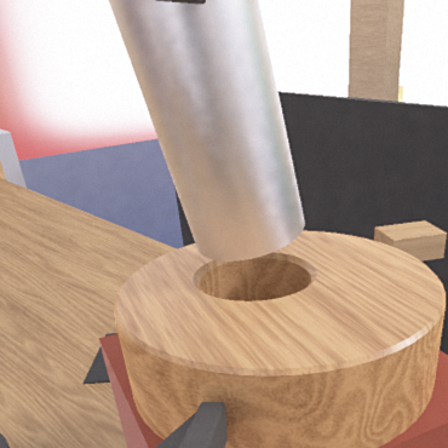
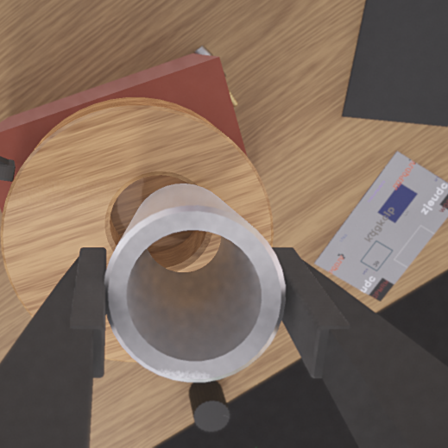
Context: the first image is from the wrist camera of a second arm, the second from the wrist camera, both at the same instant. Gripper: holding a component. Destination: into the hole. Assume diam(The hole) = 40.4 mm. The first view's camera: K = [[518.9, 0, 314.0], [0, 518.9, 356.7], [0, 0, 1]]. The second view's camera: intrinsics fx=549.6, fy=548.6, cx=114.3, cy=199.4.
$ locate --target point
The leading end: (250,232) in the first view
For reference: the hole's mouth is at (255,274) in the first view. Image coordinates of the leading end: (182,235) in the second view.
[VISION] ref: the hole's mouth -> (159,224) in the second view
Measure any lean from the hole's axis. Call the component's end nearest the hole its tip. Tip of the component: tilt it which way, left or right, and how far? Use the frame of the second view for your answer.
2° to the left
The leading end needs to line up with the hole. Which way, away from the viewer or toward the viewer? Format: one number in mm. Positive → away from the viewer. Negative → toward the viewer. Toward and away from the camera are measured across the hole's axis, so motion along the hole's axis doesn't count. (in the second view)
-2
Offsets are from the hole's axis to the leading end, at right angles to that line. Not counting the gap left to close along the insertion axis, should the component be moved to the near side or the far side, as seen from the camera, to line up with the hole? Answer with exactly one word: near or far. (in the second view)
near
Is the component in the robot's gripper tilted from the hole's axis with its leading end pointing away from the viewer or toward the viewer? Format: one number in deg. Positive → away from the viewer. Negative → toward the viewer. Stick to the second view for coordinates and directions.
12
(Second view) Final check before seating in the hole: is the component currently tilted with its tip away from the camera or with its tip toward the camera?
It is tilted with its tip 12° away from the camera.
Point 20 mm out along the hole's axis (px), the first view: (251,219)
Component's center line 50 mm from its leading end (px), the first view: (208,81)
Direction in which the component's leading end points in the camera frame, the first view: [0.18, 0.75, 0.63]
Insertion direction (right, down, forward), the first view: [0.01, 0.85, 0.53]
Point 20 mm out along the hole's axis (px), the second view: (163,241)
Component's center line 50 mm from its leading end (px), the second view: (186,259)
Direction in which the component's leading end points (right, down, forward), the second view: [0.10, -0.08, 0.99]
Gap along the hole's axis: 13 mm
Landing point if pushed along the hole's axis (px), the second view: (178,224)
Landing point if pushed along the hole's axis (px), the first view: (253,265)
